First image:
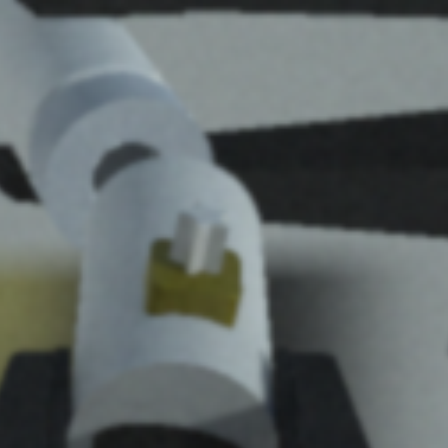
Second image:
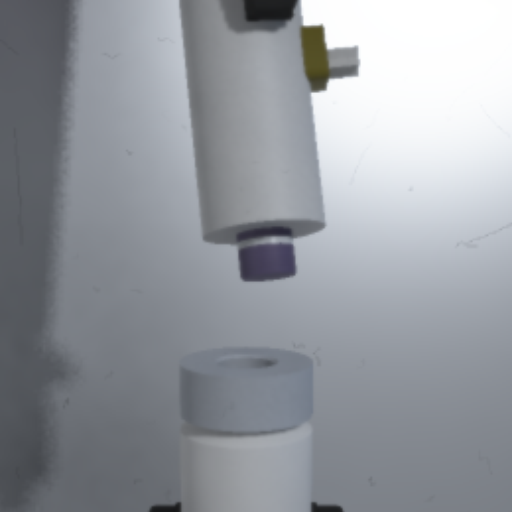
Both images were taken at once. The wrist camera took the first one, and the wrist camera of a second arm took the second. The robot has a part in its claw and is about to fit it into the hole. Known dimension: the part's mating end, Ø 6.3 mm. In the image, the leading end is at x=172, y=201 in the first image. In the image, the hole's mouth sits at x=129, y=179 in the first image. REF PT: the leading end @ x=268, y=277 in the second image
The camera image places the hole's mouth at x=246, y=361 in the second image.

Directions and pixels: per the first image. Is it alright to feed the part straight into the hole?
No. Tilt the part's tail end 17° right and 3° toward the top of the picture, pivoting on its leading end. Shift the part 0.9 mm left and 2.4 mm toward the bottom of the picture. Then push it straight in.
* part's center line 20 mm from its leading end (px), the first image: x=172, y=339
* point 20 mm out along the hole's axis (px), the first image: x=199, y=289
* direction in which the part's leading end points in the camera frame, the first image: [0.03, -0.41, 0.91]
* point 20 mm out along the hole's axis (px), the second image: x=246, y=183
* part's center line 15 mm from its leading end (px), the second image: x=255, y=145
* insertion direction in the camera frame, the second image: [0.00, 0.98, 0.19]
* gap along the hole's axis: 9.7 mm
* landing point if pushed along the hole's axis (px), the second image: x=268, y=362
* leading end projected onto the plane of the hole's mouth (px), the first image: x=139, y=153
